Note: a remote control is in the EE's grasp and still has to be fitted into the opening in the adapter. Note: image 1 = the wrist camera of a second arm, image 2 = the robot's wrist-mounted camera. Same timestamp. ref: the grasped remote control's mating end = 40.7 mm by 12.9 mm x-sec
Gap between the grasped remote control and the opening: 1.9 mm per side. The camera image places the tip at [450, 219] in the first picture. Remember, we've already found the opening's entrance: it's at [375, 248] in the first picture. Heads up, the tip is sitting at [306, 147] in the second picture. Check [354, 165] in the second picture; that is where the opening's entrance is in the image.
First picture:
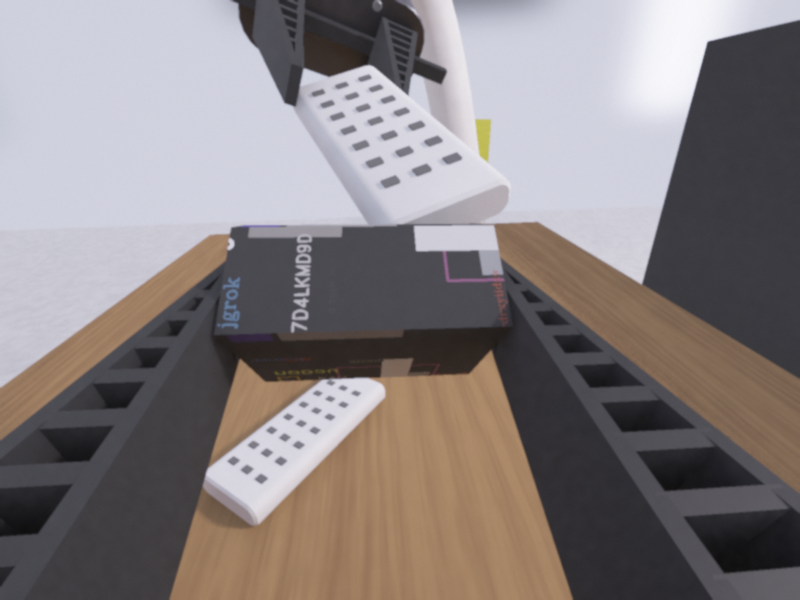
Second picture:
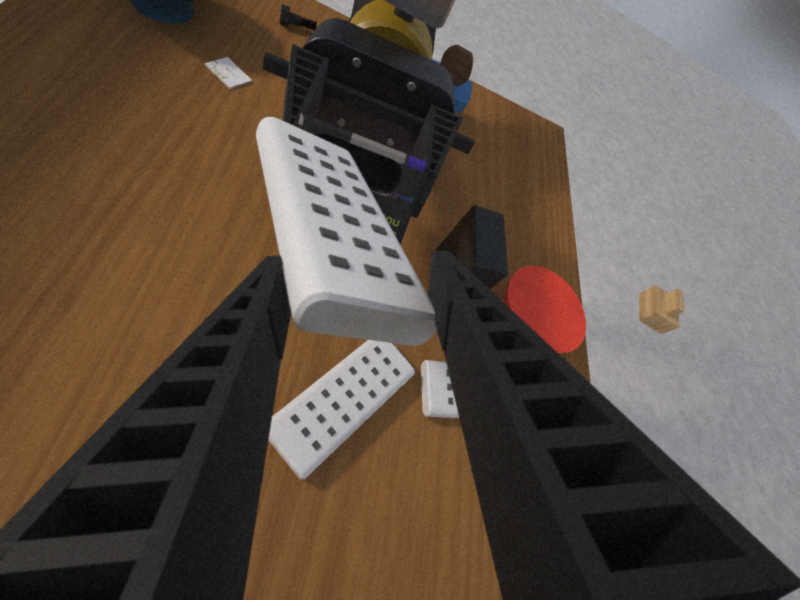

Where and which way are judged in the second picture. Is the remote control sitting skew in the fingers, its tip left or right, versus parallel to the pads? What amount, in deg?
left, 13°
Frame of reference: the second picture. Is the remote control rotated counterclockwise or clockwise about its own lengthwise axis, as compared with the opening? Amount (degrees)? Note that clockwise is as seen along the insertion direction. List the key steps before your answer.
Across its tip, its midline runs from [260, 127] to [346, 164]
Matched to the opening, that would run from [258, 133] to [348, 160]
So it's rolled about 7° clockwise
So: clockwise, 7°
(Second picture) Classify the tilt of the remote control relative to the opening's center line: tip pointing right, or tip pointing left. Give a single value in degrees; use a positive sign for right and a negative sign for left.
-13
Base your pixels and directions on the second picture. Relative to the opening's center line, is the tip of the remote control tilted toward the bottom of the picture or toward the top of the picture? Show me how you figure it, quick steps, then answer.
Tip at [306, 147]
50 mm back along its center line: [331, 211]
If it were straight, that would be at [287, 150]
The difference has a component of 63.6 px toward the bottom of the picture
At about 3.28 px/mm, that's 63.6 / 3.28 = 19.4 mm
Its tail end leans asin(19.4 / 50) = 23° that way, so its tip points toward the top of the picture
So: up
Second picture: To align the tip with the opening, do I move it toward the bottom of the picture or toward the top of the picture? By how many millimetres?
down, 7.7 mm
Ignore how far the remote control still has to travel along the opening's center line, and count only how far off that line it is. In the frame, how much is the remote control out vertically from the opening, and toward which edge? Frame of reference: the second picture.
7.7 mm, toward the top edge
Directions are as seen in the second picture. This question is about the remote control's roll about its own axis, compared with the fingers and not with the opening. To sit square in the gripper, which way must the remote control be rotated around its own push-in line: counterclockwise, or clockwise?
It must be rotated counterclockwise, by 30 degrees.
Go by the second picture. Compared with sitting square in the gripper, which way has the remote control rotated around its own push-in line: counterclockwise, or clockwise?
It has rotated clockwise, by 30 degrees.
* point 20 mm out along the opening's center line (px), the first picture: [373, 189]
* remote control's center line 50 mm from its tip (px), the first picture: [381, 142]
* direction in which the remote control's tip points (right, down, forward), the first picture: [0.42, 0.68, -0.60]
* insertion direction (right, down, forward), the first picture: [0.06, 0.91, -0.42]
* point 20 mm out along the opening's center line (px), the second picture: [354, 168]
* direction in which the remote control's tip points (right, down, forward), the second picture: [-0.33, -0.69, 0.65]
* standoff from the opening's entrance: 8.9 mm
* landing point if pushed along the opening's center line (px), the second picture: [308, 147]
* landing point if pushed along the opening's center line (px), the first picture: [454, 246]
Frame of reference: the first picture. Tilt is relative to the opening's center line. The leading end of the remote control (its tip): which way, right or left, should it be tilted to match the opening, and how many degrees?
Left, 23°
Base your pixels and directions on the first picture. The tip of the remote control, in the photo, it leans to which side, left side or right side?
right
